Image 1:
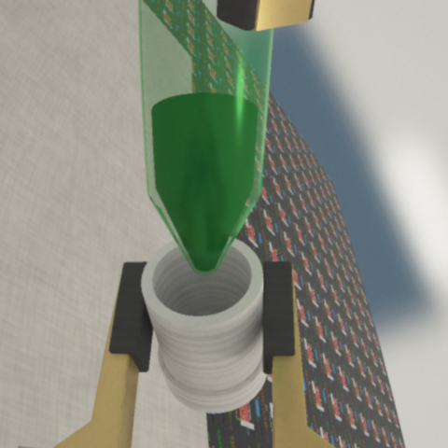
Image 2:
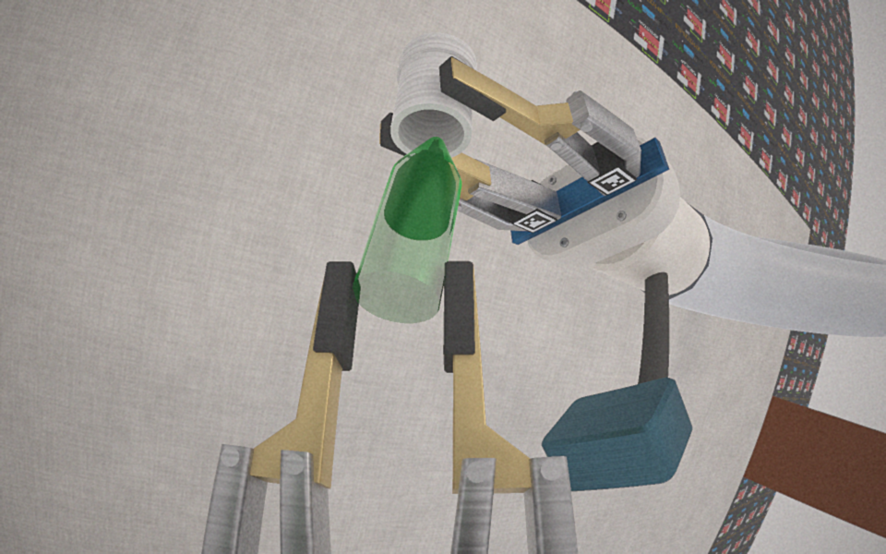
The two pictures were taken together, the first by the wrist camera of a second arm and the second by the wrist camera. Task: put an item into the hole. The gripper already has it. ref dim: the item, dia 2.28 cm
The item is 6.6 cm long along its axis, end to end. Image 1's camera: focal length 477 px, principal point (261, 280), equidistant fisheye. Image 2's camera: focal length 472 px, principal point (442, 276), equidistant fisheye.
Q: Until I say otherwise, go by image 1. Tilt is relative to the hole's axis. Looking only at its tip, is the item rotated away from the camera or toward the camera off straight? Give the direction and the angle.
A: Toward the camera, 9°
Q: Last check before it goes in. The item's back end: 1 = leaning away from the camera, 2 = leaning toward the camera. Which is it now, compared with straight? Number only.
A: 1
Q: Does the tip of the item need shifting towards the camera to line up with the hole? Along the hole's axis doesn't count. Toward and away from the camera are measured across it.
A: no
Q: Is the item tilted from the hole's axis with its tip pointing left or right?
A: left
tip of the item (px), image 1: (205, 267)
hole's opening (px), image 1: (201, 275)
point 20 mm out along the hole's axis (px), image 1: (192, 211)
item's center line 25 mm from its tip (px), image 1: (204, 166)
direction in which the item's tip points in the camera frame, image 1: [-0.06, 0.77, 0.64]
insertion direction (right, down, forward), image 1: [0.00, 0.65, 0.76]
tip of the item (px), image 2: (436, 143)
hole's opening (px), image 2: (431, 133)
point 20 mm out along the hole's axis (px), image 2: (426, 176)
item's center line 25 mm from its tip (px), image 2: (423, 190)
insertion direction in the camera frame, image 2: [0.05, -0.88, 0.47]
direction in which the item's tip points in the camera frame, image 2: [0.15, -0.79, 0.60]
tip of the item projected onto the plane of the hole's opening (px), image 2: (436, 133)
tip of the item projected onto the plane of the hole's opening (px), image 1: (206, 280)
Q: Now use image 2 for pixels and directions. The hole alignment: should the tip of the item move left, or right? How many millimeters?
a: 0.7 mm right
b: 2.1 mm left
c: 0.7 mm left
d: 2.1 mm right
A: b
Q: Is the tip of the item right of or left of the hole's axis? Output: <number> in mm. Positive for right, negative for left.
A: 2.1
